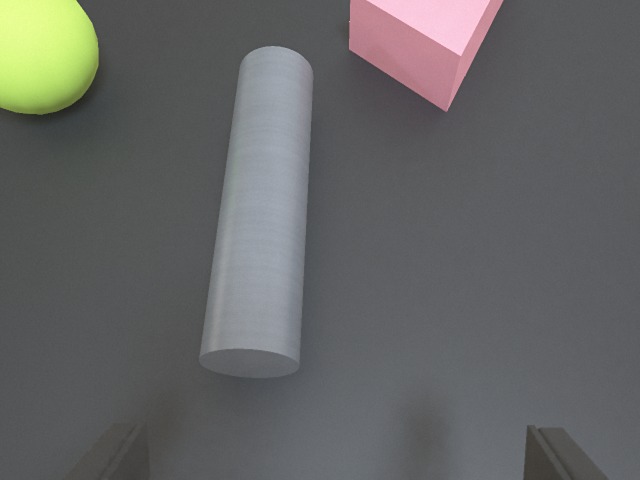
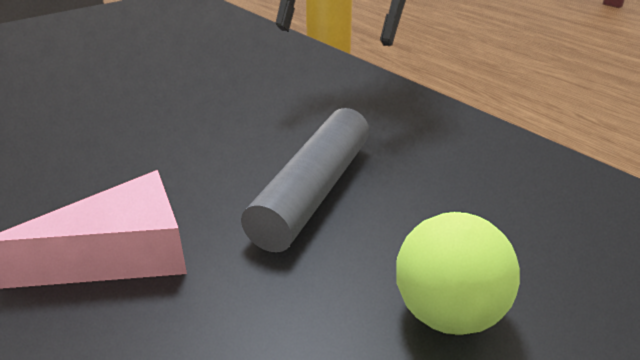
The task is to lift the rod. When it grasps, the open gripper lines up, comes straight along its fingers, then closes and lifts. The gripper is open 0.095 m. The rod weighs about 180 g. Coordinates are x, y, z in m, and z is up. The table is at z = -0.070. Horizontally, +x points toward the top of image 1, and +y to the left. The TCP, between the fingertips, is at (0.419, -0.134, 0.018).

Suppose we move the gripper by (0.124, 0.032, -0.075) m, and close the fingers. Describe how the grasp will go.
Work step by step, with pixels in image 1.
Open fingertips: (167, 202) and (363, 202)
Their height above the table: 0.013 m
Way in: clear.
The fingers overlap it by 0.041 m from their tips.
Width at the pads: 0.039 m
Once gripped, the pads press on it head-on.
Weight: about 180 g
Center of mass: (265, 198)
The pads can hold that.
Answer: It's held firmly, and lifts cleanly.

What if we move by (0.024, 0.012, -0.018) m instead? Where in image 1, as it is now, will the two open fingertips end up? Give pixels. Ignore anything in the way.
(137, 373) and (450, 376)

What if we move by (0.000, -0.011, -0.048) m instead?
(225, 470) and (515, 474)
